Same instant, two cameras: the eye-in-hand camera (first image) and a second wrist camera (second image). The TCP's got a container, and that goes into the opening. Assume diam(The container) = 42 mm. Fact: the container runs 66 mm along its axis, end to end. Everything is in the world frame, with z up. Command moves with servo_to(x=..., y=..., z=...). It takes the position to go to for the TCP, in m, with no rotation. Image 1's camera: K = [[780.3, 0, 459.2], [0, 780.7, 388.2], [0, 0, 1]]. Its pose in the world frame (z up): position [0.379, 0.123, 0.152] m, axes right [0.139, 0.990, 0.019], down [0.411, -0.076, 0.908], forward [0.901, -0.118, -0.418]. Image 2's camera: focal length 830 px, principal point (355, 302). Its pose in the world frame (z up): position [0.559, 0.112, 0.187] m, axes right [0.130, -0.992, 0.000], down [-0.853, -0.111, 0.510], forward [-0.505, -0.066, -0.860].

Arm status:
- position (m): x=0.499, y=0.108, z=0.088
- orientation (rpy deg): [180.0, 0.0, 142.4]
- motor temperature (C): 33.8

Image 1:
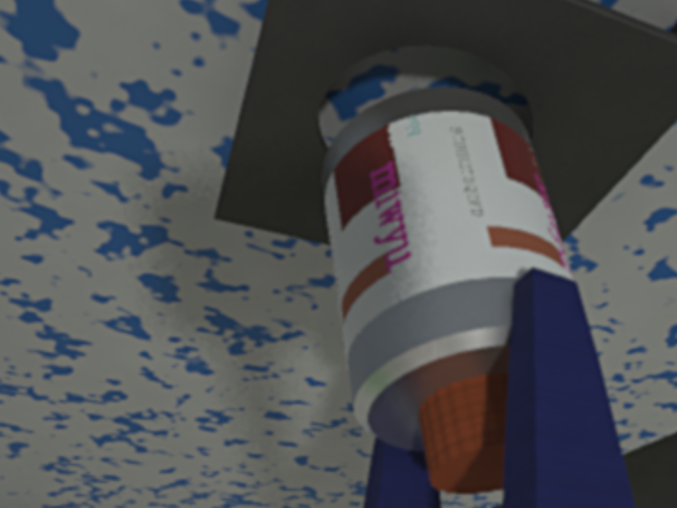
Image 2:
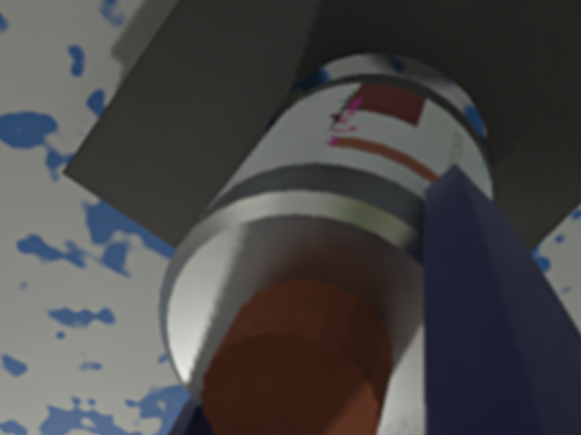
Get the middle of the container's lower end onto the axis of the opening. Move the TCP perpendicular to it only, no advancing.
servo_to(x=0.499, y=0.108, z=0.088)

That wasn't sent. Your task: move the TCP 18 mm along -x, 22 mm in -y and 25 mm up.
servo_to(x=0.481, y=0.086, z=0.113)
